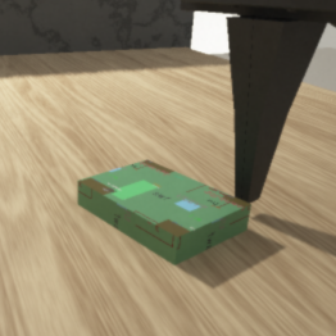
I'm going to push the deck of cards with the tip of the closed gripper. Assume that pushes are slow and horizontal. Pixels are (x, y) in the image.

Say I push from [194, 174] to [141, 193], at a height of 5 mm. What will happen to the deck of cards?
It slides, and turns counterclockwise by about 25° (seen from above).

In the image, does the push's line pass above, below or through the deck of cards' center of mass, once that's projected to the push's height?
Above it

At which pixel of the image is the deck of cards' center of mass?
[158, 204]

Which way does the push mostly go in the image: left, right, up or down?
left
